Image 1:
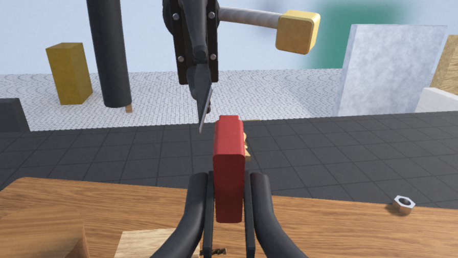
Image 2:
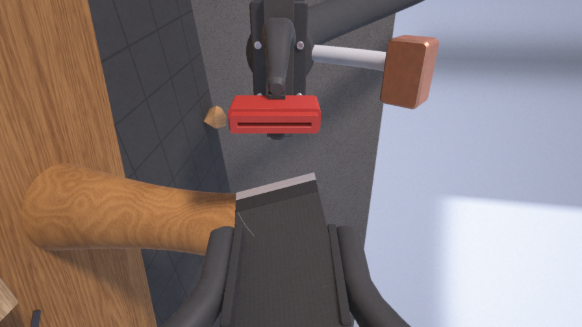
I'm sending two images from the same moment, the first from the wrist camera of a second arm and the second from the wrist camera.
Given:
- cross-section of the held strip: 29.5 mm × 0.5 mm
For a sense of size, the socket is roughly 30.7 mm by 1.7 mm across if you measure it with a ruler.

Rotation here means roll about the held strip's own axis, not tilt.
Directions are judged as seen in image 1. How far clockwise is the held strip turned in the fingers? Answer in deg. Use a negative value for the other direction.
+15.2
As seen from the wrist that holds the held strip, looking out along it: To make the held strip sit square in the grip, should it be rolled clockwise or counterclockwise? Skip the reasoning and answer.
Clockwise
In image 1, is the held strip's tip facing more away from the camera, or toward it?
Toward
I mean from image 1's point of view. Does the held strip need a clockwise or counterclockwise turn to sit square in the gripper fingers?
Counterclockwise
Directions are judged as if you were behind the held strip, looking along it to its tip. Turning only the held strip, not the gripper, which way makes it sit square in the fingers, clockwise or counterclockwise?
Clockwise
